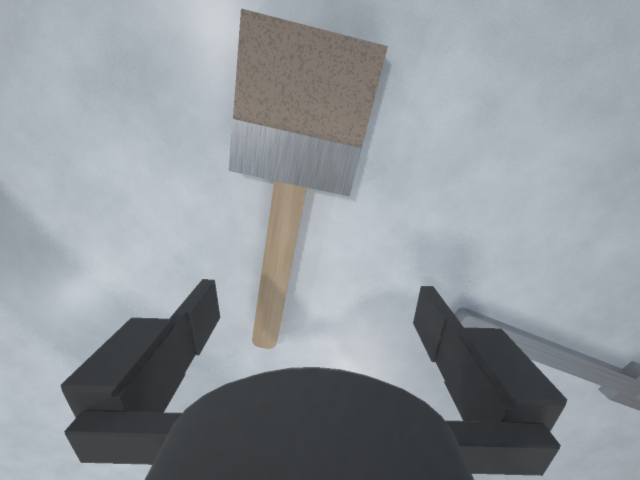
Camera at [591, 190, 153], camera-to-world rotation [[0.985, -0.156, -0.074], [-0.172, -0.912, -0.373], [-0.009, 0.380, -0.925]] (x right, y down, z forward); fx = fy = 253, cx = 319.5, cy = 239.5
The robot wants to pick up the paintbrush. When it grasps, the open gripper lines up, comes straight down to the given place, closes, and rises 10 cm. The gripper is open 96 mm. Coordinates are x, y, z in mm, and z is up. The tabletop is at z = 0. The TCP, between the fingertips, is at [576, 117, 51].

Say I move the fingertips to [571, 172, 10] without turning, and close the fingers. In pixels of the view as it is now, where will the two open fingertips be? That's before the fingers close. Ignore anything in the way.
[205, 175] and [377, 180]

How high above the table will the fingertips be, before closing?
10 mm

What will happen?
It's held firmly, and lifts cleanly.

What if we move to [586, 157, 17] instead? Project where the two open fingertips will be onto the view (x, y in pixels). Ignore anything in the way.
[236, 199] and [411, 205]

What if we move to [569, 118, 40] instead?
[211, 287] and [394, 292]
